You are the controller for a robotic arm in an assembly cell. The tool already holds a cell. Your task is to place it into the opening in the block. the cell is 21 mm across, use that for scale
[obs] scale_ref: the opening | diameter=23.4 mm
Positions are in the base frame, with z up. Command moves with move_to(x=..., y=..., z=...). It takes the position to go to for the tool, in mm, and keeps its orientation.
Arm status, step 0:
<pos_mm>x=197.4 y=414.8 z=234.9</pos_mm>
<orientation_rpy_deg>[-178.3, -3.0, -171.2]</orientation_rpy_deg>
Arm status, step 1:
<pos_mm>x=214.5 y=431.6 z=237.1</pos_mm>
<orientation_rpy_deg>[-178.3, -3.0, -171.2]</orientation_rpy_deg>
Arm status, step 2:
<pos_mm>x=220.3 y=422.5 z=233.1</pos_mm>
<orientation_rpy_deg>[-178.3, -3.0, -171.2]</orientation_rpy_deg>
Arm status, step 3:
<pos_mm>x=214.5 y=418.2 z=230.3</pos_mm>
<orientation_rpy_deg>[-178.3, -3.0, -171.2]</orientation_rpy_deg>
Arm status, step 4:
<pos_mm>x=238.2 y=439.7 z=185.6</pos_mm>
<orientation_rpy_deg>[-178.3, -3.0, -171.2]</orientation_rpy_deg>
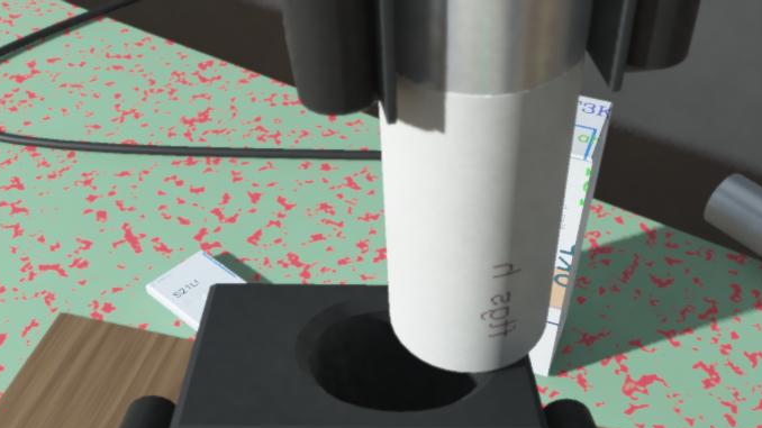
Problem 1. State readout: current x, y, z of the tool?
x=238.2 y=439.7 z=185.6
